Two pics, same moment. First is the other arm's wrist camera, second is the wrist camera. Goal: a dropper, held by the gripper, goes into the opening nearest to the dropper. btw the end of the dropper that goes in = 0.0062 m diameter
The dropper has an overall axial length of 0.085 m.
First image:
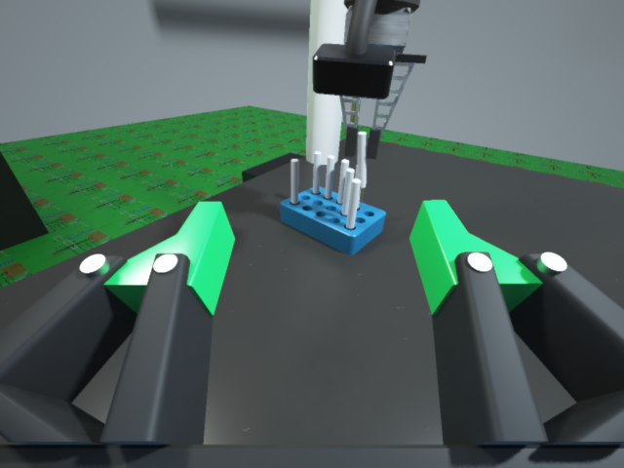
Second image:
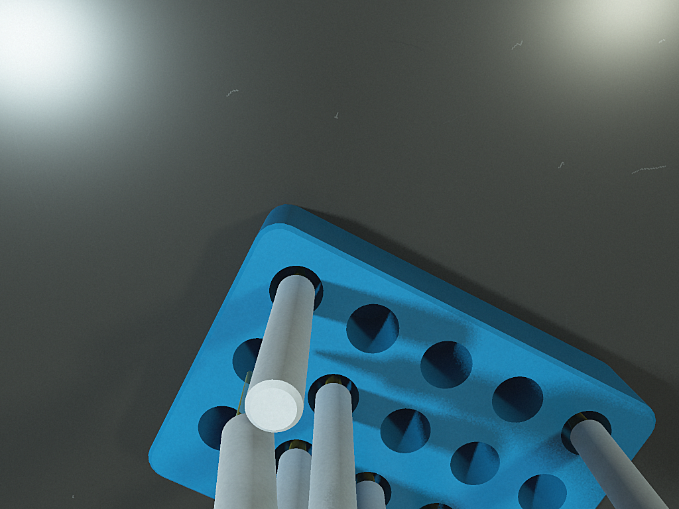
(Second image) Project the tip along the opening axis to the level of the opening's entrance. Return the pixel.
x=261, y=335
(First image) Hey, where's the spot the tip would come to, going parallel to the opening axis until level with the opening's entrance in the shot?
x=358, y=223
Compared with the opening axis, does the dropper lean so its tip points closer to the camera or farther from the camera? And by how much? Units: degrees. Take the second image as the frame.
farther, 2°
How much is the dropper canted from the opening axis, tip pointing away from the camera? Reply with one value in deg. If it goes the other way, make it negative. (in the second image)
2
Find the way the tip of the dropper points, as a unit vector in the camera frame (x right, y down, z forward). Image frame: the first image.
[0.07, 0.84, 0.54]
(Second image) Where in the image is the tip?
x=249, y=373
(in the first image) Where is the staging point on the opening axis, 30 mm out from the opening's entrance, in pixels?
x=363, y=198
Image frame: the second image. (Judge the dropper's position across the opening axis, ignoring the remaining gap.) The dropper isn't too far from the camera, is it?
No, it isn't.
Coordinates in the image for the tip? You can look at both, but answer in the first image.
x=361, y=207
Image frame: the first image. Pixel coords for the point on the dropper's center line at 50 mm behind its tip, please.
x=361, y=165
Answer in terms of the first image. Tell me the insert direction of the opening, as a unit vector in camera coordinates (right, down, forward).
[-0.05, 0.83, 0.56]
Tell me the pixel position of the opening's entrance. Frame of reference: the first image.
x=360, y=220
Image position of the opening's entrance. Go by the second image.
x=258, y=362
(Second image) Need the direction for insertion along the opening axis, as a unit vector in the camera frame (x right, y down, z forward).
[-0.01, -0.26, 0.96]
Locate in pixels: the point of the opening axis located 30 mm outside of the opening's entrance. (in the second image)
x=241, y=422
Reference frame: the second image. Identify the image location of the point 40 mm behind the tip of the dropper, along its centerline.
x=246, y=482
